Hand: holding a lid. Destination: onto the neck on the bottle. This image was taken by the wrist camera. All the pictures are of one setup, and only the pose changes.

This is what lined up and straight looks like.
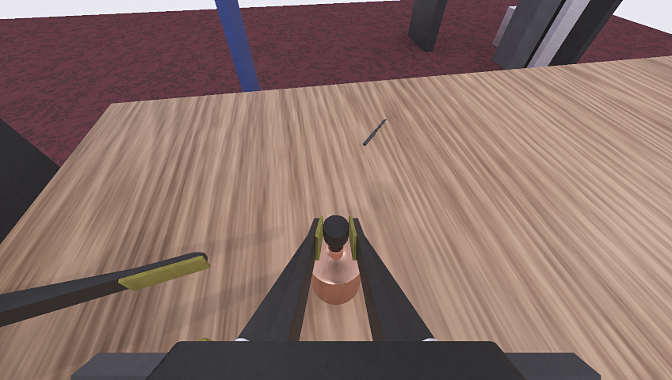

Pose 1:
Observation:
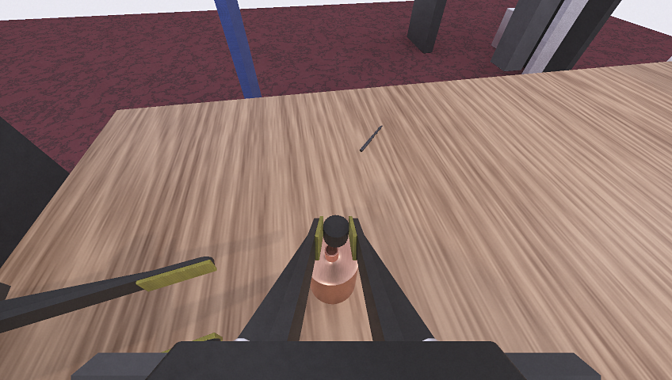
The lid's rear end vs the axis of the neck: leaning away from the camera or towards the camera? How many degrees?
0 degrees

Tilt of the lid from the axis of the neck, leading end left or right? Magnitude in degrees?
2 degrees left

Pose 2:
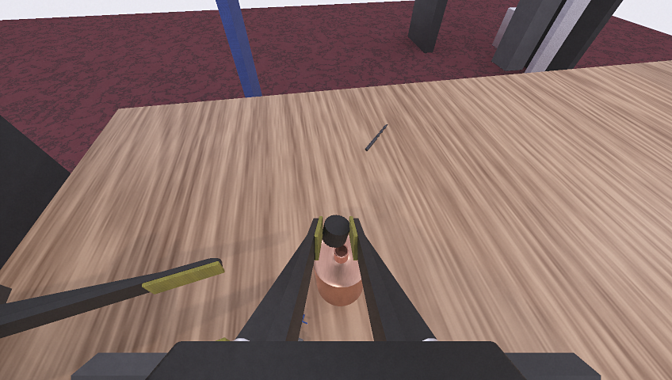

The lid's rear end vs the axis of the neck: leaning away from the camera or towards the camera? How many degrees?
8 degrees away

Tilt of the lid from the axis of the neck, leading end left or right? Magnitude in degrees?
10 degrees left
